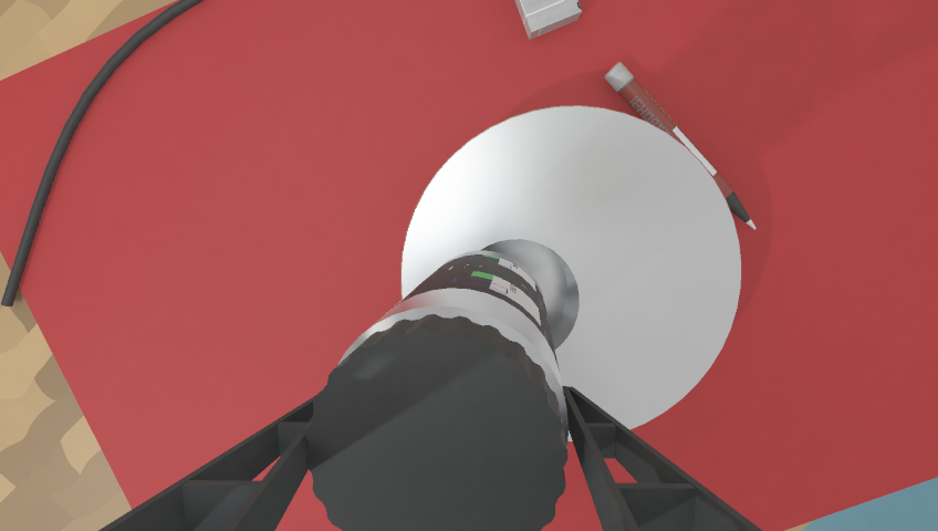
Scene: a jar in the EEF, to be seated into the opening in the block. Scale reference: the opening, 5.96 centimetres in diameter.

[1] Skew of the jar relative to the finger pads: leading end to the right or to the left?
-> Right
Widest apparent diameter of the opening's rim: 127 px
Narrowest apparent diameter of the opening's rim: 123 px
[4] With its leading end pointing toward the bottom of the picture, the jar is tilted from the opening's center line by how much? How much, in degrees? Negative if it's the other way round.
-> -1
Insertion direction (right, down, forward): [0.02, -0.12, 0.99]
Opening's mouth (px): (515, 302)
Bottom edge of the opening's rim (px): (515, 363)
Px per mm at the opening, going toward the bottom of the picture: 2.1
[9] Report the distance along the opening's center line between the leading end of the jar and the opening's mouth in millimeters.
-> Can't tell exactly from nearly end-on: roughly 0 to 22 mm. A side view would help.
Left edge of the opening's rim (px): (452, 302)
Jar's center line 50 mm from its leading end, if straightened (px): (484, 340)
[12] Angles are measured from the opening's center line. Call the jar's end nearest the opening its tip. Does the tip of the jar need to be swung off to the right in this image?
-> No.
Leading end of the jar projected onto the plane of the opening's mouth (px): (482, 307)
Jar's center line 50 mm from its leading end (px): (472, 342)
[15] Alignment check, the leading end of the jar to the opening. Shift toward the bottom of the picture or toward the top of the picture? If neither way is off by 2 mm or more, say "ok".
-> Up
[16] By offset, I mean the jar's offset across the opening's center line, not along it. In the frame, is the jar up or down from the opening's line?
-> It's down from the line in the frame.
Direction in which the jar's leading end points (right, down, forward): [0.10, -0.13, 0.99]
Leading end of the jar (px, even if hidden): (483, 311)
